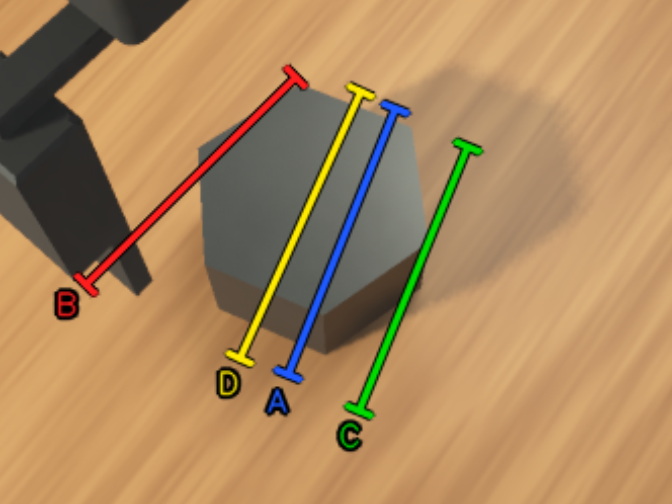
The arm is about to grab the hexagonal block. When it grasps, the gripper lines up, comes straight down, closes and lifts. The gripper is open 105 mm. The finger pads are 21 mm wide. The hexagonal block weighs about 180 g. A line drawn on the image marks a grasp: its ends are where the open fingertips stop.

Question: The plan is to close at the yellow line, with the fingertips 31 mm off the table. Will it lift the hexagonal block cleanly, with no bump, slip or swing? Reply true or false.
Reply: true
